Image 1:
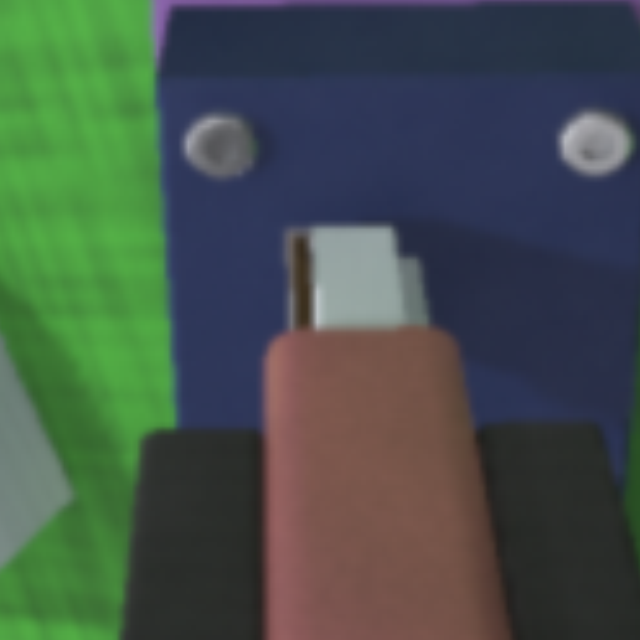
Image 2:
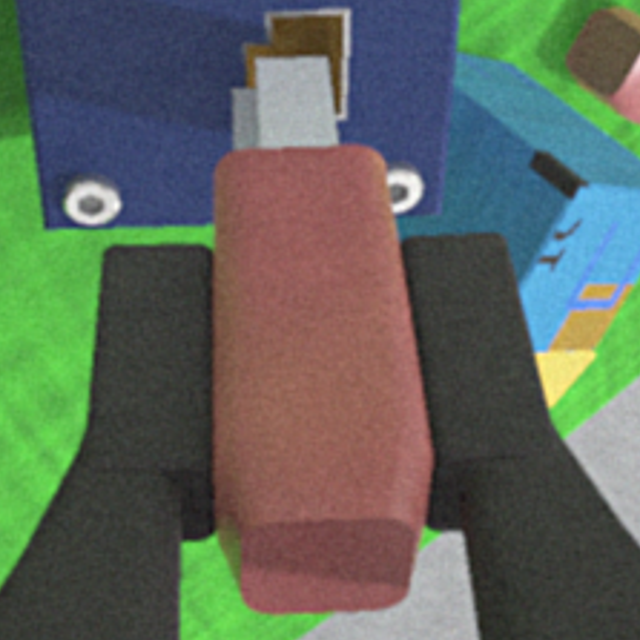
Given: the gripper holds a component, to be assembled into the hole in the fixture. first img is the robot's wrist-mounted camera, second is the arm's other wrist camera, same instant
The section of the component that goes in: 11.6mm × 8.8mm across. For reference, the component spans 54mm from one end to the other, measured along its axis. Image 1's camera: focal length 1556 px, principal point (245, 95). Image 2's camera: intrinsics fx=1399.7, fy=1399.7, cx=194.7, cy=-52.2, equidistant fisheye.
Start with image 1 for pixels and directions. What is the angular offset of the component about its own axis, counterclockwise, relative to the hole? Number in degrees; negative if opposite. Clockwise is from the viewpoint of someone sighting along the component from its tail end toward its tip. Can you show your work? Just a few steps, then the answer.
Across its tip, its midline runs from (301, 283) to (404, 281)
Matched to the hole, that would run from (301, 283) to (404, 281)
So it's rolled about 0°
Final answer: 0
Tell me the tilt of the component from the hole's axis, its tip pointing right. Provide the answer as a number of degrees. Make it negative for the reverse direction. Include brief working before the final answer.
Tip at (352, 282)
30 mm back along its center line: (375, 536)
If it were straight, that would be at (363, 520)
The difference has a component of 11.2 px right
At about 14.72 px/mm, that's 11.2 / 14.72 = 0.8 mm
Its tail end leans asin(0.8 / 30) = 2° that way, so its tip points left
Final answer: -2
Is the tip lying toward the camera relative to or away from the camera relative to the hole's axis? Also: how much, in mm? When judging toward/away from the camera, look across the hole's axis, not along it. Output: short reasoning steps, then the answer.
Image 1: tip at (352, 282), hole at (332, 292)
Image 2: tip at (291, 108), hole at (307, 66)
Let g be the gap along the axis, d the offset away from image 1's camera, and s the offset to the right in image 1
s ≈ 1.7 mm
In image 1 it looks -0.8 mm out along the axis: 0.54 g + 0.84 d - 0.01 s = -0.8
In image 2 it looks 3.7 mm out along the axis: 0.59 g - 0.81 d - 0.08 s = 3.7
Solving: g = 2.8 mm, d = -2.7 mm
Final answer: 2.7 mm toward
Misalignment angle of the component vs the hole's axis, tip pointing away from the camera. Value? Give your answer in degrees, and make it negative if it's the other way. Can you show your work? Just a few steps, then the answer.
If it were straight, the component would be seen about 32° from end-on
It's seen about 35° from end-on
Its tail end leans 35 - 32 = 3° away from the camera, so its tip points toward the camera
Final answer: -3
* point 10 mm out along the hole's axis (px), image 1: (334, 359)
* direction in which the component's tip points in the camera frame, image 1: [0.01, -0.47, 0.88]
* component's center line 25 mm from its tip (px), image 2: (305, 283)
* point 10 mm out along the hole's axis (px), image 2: (316, 131)
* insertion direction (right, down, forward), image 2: [-0.02, -0.51, 0.86]
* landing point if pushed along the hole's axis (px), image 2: (289, 91)
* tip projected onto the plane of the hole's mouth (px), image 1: (351, 265)
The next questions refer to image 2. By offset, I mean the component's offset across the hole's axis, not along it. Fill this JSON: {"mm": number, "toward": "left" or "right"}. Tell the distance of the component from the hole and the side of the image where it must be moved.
{"mm": 2.0, "toward": "right"}
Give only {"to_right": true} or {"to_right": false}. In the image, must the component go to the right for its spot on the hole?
{"to_right": true}
